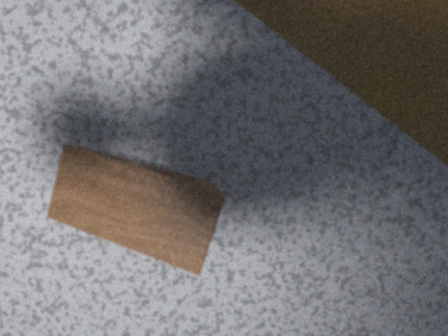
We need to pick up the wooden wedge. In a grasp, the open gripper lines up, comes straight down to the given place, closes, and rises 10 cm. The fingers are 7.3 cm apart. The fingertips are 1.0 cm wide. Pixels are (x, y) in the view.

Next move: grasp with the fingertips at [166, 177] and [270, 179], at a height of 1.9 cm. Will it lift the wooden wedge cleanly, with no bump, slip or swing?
No
